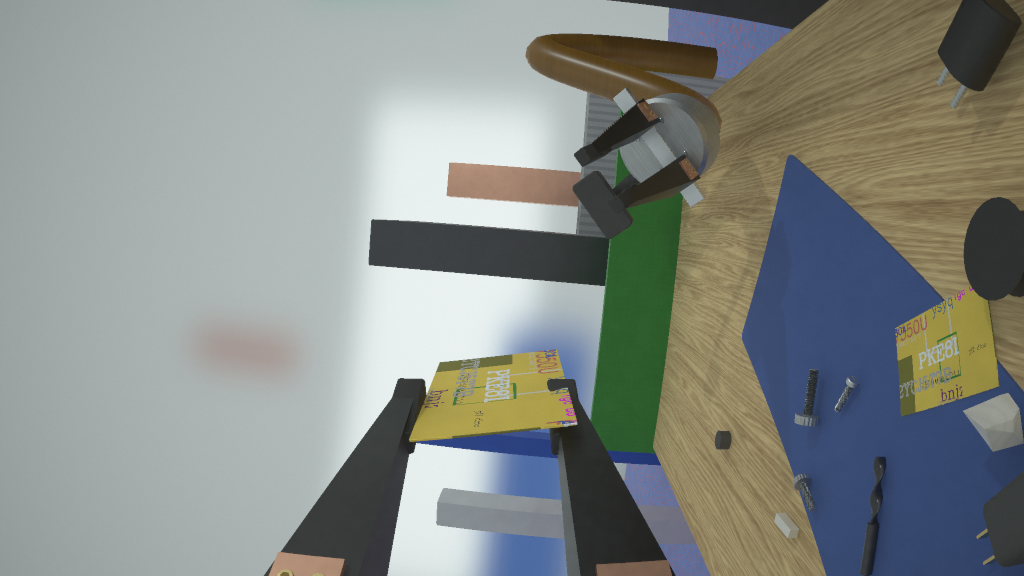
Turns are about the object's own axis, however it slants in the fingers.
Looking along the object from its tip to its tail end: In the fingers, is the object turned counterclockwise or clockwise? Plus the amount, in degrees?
7 deg clockwise

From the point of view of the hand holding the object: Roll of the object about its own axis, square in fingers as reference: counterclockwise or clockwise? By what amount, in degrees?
7 deg counterclockwise

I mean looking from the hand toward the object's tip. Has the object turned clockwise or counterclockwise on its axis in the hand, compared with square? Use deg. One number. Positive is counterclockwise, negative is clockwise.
7
